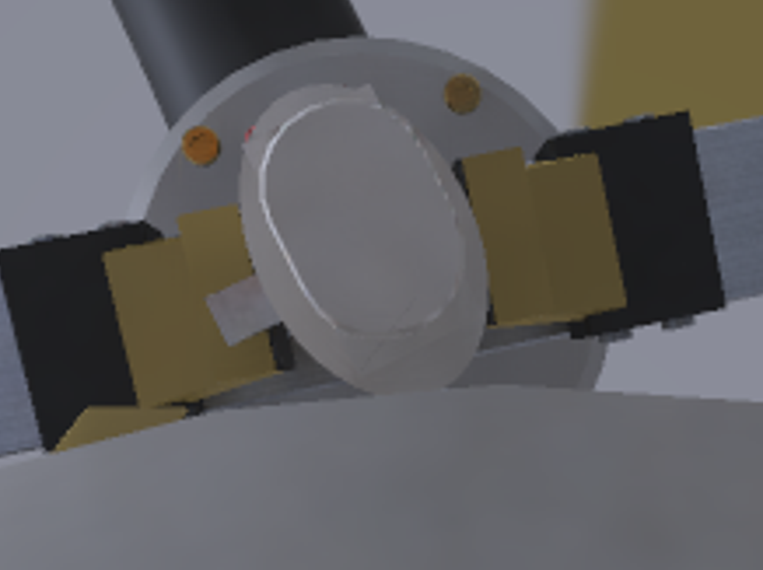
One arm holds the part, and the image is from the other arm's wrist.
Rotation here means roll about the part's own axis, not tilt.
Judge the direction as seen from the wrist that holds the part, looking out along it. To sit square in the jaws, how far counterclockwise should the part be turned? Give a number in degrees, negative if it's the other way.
14
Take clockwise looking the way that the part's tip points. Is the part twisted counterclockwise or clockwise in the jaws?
clockwise
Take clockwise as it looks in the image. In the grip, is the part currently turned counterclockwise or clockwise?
counterclockwise
